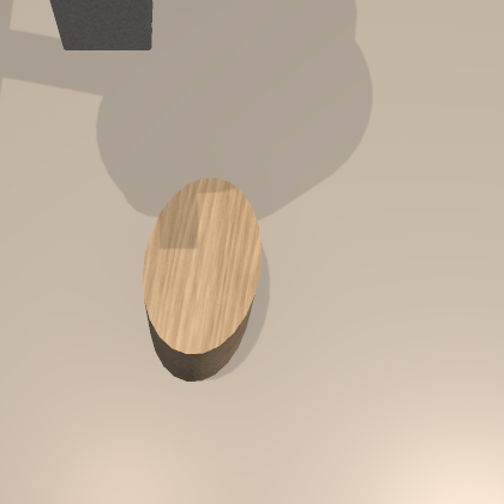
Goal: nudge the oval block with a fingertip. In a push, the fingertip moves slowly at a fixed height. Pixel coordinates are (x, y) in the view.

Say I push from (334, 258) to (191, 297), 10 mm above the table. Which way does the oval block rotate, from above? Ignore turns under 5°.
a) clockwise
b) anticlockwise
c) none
c
